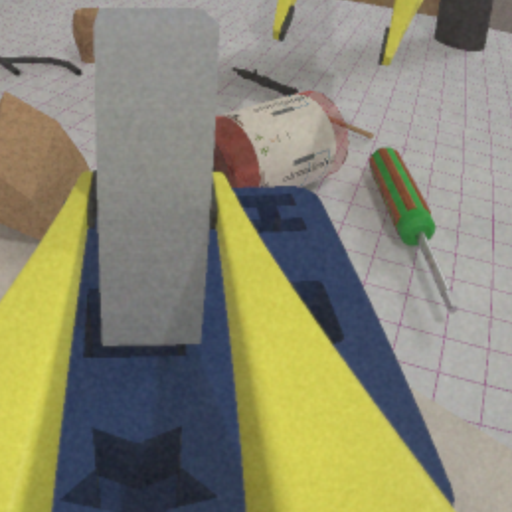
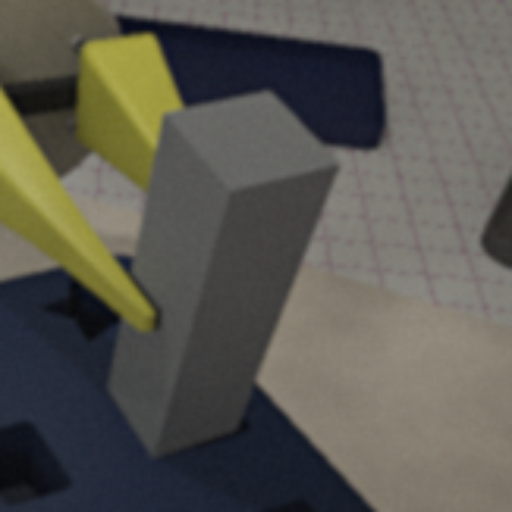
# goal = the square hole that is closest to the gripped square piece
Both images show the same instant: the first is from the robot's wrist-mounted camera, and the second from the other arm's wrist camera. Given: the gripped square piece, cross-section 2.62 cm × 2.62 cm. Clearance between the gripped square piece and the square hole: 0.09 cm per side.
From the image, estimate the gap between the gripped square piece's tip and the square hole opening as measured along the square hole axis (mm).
2.1
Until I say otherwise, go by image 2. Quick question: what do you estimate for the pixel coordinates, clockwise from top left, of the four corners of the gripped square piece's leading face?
(107, 388), (188, 363), (236, 430), (153, 458)
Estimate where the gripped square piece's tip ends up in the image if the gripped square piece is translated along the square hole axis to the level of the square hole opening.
(170, 414)
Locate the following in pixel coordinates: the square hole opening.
(184, 410)
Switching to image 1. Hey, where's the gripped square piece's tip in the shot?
(149, 315)
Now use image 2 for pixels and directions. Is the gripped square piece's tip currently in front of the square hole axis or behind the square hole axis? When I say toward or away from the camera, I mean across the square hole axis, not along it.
in front
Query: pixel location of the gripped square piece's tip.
(171, 409)
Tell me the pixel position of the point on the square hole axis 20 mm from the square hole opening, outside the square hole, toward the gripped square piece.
(195, 354)
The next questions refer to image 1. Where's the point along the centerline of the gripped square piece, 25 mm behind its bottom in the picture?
(150, 241)
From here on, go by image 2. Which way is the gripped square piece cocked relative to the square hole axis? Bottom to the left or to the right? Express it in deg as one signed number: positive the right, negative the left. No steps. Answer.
-4.0
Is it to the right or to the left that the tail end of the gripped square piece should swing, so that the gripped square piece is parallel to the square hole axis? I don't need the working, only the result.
left
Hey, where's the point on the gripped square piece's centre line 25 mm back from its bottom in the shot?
(190, 345)
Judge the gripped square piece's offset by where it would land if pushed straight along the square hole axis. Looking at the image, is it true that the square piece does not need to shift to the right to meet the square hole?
No
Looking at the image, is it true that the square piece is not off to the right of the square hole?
Yes
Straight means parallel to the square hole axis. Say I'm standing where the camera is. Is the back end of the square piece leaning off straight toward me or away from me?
Toward
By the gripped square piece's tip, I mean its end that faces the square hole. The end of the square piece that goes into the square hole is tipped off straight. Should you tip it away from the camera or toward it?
toward
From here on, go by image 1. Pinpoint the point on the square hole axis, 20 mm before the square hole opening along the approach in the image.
(133, 268)
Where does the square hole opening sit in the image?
(134, 320)
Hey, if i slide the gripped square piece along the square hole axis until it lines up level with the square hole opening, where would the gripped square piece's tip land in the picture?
(149, 320)
